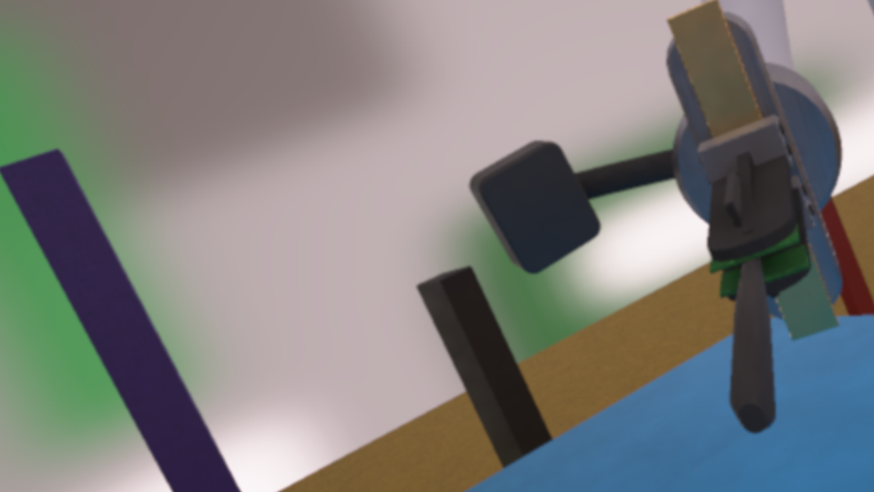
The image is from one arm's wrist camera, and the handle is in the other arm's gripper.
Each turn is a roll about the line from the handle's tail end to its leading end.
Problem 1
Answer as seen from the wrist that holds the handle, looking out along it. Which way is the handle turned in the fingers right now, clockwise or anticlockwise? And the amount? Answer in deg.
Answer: 5.2° clockwise
